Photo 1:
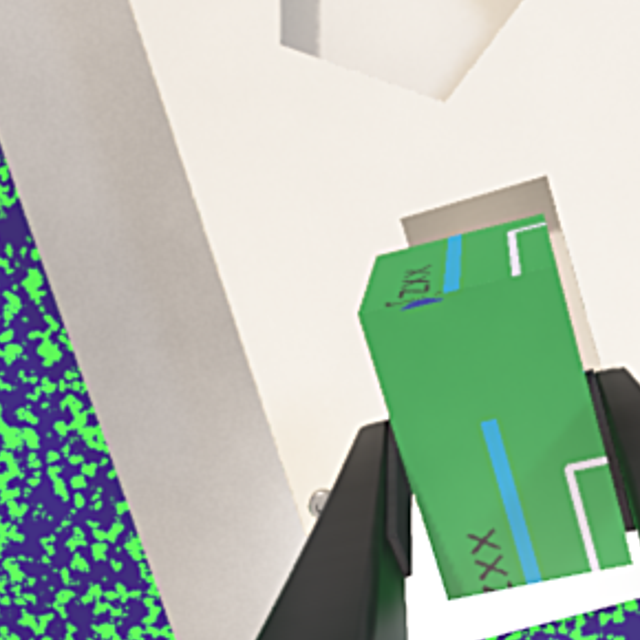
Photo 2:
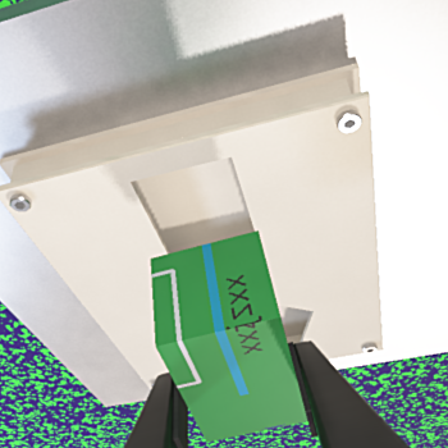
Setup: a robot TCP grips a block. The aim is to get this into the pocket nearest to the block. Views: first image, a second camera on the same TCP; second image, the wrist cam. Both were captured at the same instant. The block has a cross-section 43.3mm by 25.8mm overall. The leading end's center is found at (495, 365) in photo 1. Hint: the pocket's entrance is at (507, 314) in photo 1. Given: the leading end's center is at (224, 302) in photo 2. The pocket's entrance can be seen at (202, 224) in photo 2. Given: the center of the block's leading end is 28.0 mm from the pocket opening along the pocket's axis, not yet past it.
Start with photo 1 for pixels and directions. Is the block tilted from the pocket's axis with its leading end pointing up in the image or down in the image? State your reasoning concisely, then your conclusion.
Leading end at (495, 365)
20 mm back along its center line: (498, 423)
If it were straight, that would be at (504, 406)
The difference has a component of 17.5 px down in the image
At about 7.14 px/mm, that's 17.5 / 7.14 = 2.5 mm
Its tail end leans asin(2.5 / 20) = 7° that way, so its leading end points up in the image
Answer: up
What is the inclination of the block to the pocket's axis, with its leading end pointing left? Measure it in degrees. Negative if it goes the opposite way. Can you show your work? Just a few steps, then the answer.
Leading end at (495, 365)
20 mm back along its center line: (498, 423)
If it were straight, that would be at (504, 406)
The difference has a component of 6.1 px left
At about 7.44 px/mm, that's 6.1 / 7.44 = 0.8 mm
Its tail end leans asin(0.8 / 20) = 2° that way, so its leading end points right
Answer: -2
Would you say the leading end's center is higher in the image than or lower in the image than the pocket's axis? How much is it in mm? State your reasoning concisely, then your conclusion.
Leading end at (495, 365), pocket at (507, 314)
Gap along the axis ≈ 28.0 mm
Pushed straight in, it lands at (485, 321)
Its miss has a component of 7.6 px down in the image
Scale that way ≈ 5.38 px/mm
Offset = 7.6 / 5.38 = 1.4 mm
Answer: 1.4 mm lower
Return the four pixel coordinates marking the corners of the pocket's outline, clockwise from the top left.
(399, 218), (546, 174), (613, 408), (469, 448)
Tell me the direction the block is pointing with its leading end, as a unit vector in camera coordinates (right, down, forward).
[0.08, -0.26, 0.96]
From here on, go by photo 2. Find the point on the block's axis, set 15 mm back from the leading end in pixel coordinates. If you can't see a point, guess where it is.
(232, 350)
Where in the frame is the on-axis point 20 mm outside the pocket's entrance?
(207, 280)
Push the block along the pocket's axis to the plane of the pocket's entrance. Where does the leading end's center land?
(216, 220)
